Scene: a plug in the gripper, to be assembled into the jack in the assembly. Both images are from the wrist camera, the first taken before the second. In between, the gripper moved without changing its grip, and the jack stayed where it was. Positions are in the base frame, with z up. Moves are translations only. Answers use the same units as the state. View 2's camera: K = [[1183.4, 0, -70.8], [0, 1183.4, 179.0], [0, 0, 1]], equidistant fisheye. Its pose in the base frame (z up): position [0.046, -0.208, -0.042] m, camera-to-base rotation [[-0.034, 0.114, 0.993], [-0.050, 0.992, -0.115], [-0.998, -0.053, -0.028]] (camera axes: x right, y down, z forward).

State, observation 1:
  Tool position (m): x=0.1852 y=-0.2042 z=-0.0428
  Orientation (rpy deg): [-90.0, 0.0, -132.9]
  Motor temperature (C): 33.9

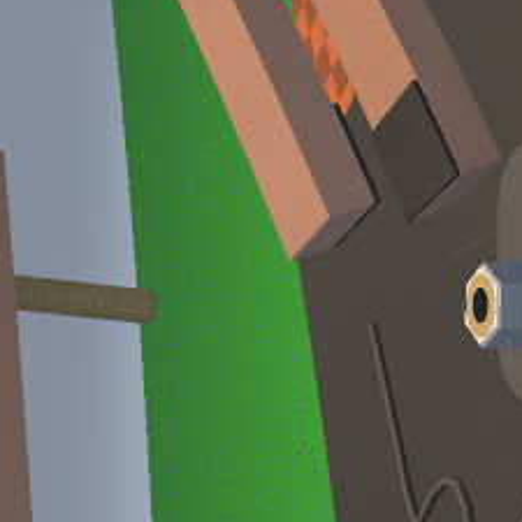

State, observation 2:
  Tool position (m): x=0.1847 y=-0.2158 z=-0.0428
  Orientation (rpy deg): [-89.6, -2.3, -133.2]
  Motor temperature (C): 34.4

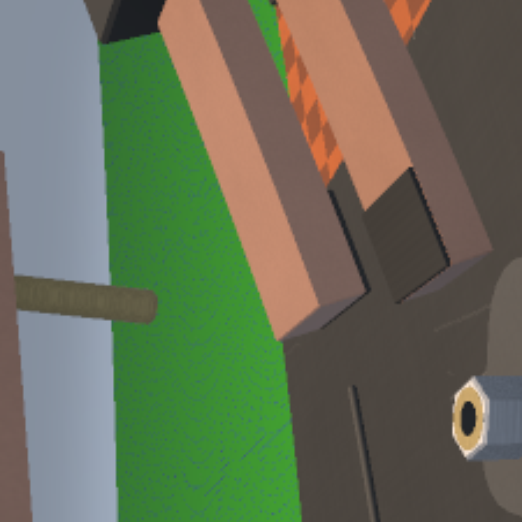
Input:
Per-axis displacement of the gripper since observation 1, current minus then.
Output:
x=-0.0005 y=-0.0116 z=0.0000
